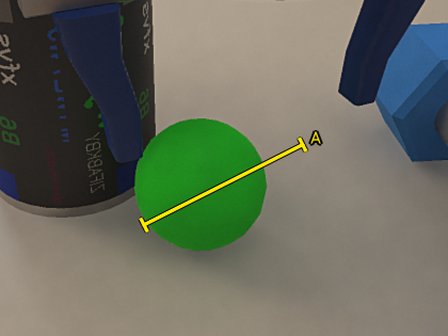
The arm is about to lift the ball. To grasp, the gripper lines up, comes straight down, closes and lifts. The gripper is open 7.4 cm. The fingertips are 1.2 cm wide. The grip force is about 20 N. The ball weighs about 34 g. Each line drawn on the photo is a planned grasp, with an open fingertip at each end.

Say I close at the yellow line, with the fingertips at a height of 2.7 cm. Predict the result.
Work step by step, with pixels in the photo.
Open fingertips: (143, 224) and (302, 144)
Way in: clear.
The fingers overlap it by 2.0 cm from their tips.
Width at the pads: 4.4 cm
Once gripped, the pads press on it about 20° from head-on.
Weight: about 34 g
Center of mass: (199, 184), 0.8 cm horizontally from the middle of where it's gripped
The pads can hold that.
Answer: It's held firmly, and lifts cleanly.
